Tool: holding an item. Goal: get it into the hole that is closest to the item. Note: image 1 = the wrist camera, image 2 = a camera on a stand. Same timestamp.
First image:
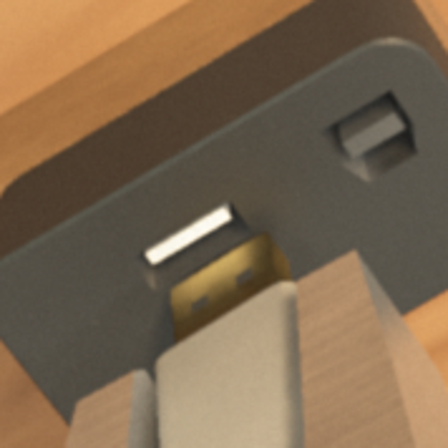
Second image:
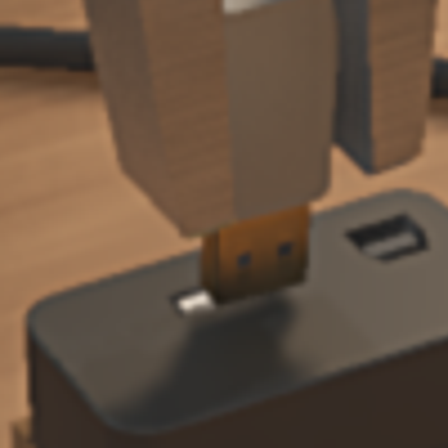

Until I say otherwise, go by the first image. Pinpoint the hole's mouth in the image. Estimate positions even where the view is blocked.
x=192, y=246

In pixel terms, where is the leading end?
x=229, y=275

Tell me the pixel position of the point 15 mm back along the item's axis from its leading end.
x=241, y=362

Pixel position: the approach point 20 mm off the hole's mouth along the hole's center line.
x=195, y=367

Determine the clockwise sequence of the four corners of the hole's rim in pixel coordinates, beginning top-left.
x=130, y=259, x=230, y=200, x=254, y=234, x=155, y=292

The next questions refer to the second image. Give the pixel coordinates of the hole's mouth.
x=222, y=292

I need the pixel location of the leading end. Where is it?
x=253, y=286

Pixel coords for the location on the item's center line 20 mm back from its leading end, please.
x=259, y=137

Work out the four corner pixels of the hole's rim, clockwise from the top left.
x=165, y=296, x=258, y=267, x=278, y=287, x=184, y=317

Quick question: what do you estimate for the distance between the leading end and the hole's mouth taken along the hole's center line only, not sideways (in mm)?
2.3

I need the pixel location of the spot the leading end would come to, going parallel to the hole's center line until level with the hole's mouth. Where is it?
x=253, y=303

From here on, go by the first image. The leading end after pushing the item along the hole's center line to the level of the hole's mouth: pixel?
x=228, y=262

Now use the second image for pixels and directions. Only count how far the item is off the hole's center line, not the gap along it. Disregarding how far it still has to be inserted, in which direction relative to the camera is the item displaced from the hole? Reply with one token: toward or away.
toward

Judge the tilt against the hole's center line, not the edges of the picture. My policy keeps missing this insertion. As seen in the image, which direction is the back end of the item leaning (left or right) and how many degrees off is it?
Right, 3 degrees

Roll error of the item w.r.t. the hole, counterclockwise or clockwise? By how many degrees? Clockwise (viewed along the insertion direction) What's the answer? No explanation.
0°

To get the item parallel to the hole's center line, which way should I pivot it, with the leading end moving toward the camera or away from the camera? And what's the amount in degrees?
1° away

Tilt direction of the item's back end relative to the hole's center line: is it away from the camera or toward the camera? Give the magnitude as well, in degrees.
1° away

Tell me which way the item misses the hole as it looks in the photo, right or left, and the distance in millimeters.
Right, 3.6 millimeters

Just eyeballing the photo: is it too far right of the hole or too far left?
It's too far right.

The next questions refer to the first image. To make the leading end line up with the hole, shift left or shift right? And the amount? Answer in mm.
3.7 mm left

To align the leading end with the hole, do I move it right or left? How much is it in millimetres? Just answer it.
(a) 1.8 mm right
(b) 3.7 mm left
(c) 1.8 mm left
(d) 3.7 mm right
b
